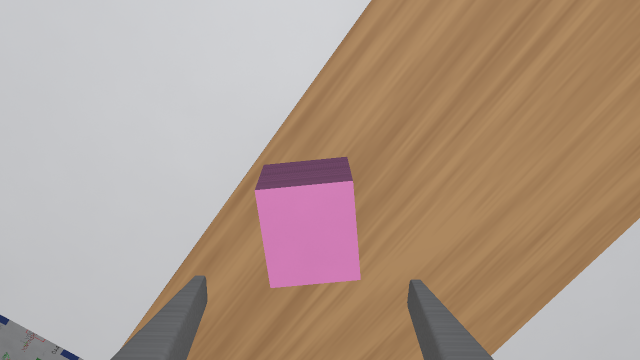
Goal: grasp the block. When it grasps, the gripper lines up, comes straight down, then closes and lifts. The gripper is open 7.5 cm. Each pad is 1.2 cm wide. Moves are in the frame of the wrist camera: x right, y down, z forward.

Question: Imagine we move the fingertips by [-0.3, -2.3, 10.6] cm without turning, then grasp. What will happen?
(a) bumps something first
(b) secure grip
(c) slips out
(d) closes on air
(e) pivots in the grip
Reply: b

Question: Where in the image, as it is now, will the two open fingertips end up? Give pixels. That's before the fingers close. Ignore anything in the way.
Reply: [246, 208] and [367, 210]
